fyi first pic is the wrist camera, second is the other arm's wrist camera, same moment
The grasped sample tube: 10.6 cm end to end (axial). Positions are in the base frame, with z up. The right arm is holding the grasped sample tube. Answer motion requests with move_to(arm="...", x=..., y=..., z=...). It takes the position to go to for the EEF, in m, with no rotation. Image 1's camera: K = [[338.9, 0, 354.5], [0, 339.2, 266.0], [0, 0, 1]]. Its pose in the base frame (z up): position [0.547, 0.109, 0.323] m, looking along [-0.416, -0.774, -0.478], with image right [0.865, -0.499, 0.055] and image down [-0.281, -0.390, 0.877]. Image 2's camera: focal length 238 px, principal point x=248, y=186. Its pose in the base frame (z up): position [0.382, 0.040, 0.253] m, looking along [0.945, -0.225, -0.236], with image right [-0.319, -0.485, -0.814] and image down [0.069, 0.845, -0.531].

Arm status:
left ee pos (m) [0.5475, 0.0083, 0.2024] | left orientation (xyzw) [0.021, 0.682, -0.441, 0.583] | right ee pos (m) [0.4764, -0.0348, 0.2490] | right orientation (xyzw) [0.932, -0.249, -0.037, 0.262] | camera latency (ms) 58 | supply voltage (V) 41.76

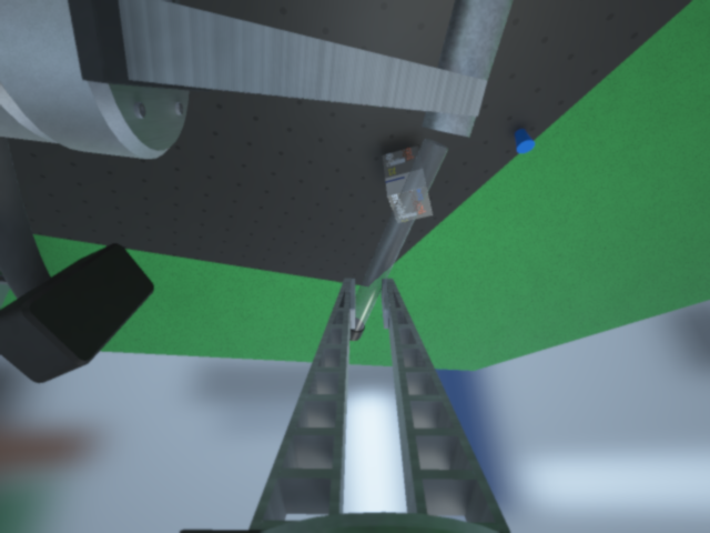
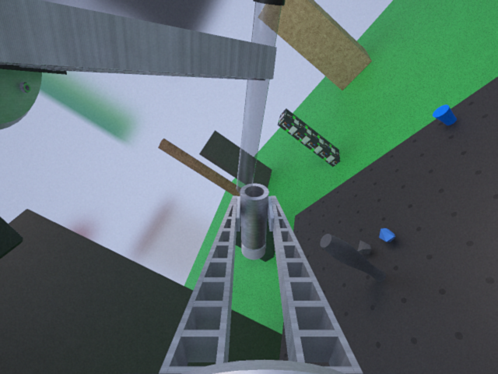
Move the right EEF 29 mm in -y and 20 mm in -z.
move_to(arm="right", x=0.4764, y=-0.0638, z=0.2290)

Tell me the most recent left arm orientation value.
[0.021, 0.682, -0.441, 0.583]

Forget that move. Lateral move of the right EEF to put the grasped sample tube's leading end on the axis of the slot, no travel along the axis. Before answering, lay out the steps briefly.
Now at [0.4764, -0.0348, 0.2490]
Move by [0.0012, -0.0066, -0.0053]
x: 0.4764 + 0.0012 = 0.4776
y: -0.0348 - 0.0066 = -0.0414
z: 0.2490 - 0.0053 = 0.2437
So: move_to(arm="right", x=0.4776, y=-0.0414, z=0.2437)
